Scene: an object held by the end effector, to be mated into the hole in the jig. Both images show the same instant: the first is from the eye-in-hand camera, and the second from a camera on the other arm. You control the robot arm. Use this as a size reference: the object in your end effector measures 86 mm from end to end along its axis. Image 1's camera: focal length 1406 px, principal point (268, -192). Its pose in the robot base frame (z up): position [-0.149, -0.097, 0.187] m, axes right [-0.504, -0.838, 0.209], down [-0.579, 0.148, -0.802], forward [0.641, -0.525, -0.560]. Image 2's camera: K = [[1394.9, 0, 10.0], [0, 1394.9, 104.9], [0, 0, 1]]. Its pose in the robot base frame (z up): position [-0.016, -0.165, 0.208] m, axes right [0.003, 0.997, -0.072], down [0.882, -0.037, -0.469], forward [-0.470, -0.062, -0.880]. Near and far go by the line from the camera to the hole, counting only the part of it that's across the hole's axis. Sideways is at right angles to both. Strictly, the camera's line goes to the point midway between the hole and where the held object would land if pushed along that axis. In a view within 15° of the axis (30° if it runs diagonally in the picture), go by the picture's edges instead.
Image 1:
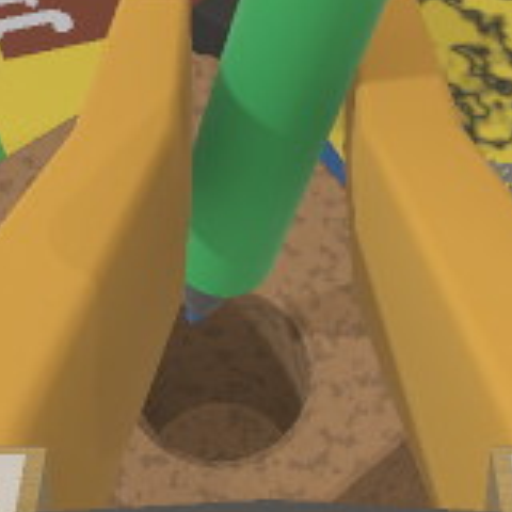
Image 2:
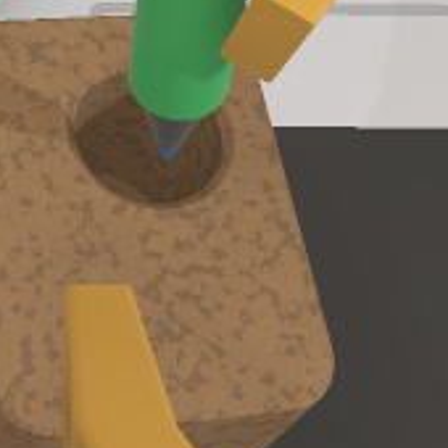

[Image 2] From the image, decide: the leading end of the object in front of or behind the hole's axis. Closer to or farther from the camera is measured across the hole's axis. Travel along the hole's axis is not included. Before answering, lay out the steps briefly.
Image 2: leading end at (166, 155), hole at (150, 131)
Image 1: leading end at (193, 318), hole at (222, 365)
Let g be the gap along the axis, d the offset away from image 2's camera, and s the offset to the right in image 2
s ≈ 2.8 mm
In image 2 it looks -1.7 mm out along the axis: 0.54 g + 0.84 d - 0.01 s = -1.7
In image 1 it looks 4.3 mm out along the axis: 0.42 g - 0.9 d - 0.04 s = 4.3
Solving: g = 2.6 mm, d = -3.7 mm
=> In front
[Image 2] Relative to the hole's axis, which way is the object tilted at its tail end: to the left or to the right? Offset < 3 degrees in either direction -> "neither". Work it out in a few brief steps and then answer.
Leading end at (166, 155)
20 mm back along its center line: (183, 47)
If it were straight, that would be at (216, 63)
The difference has a component of 36.0 px to the left
At about 9.98 px/mm, that's 36.0 / 9.98 = 3.6 mm
Its tail end leans asin(3.6 / 20) = 10° that way, so its leading end points to the right
=> Left
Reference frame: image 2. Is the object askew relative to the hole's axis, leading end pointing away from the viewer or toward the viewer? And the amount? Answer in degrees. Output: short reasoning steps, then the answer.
If it were straight, the object would be seen about 32° from end-on
It's seen about 33° from end-on
Its tail end leans 33 - 32 = 1° away from the viewer, so its leading end points toward the viewer
=> 1 degree toward
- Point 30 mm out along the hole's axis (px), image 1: (225, 204)
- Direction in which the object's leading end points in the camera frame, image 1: [-0.21, 0.71, 0.67]
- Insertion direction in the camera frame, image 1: [-0.03, 0.73, 0.68]
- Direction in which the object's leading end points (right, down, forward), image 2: [0.00, 0.57, 0.82]
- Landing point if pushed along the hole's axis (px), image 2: (160, 166)
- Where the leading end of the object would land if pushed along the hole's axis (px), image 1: (193, 331)
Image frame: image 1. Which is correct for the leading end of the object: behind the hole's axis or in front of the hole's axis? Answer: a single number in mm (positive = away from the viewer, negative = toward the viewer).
3.6
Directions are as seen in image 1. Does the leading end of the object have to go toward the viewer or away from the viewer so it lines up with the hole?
Toward
